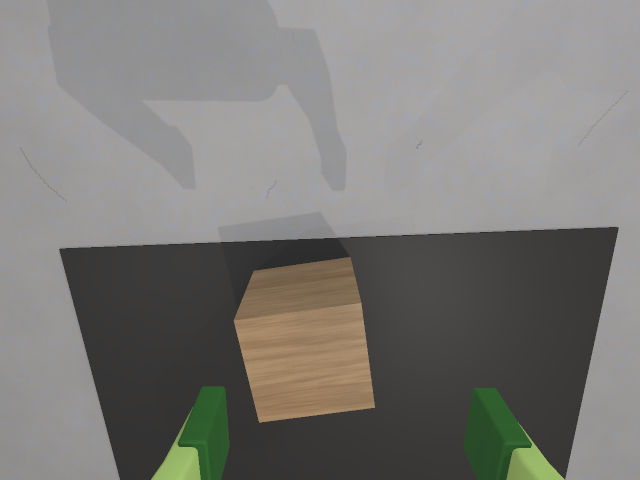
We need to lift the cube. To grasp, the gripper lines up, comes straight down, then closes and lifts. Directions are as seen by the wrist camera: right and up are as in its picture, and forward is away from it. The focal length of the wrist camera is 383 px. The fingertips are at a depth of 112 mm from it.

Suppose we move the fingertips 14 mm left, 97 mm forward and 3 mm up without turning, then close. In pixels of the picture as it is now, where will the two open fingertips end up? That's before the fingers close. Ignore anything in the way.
(245, 329) and (373, 330)

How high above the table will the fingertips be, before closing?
26 mm

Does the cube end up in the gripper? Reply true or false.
true
